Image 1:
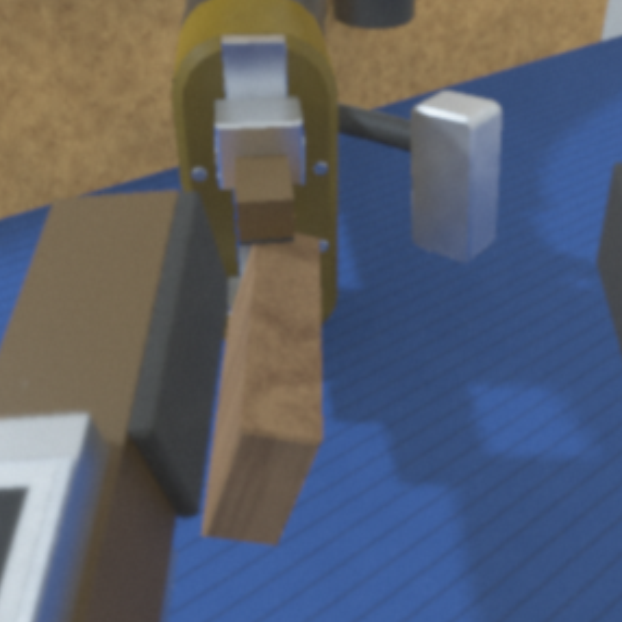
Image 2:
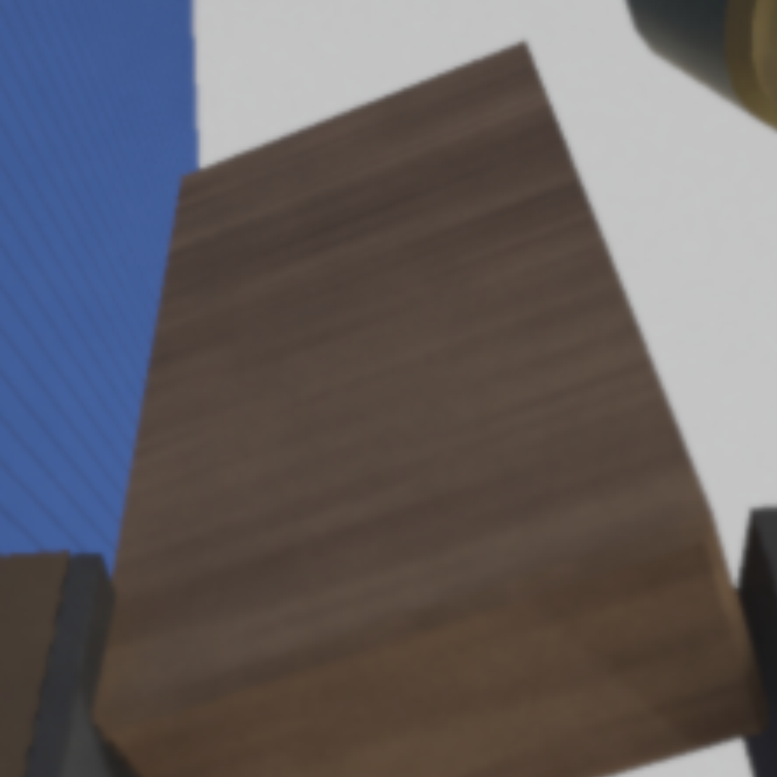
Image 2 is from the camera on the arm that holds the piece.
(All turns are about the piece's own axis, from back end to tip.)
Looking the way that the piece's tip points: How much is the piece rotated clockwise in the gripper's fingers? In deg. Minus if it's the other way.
-17
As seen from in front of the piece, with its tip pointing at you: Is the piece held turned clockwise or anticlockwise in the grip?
Clockwise
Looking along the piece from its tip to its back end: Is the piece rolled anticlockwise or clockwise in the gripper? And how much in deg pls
17° clockwise
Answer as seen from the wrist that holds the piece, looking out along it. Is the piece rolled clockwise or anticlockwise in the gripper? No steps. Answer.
Anticlockwise
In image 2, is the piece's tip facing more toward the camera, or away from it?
Away
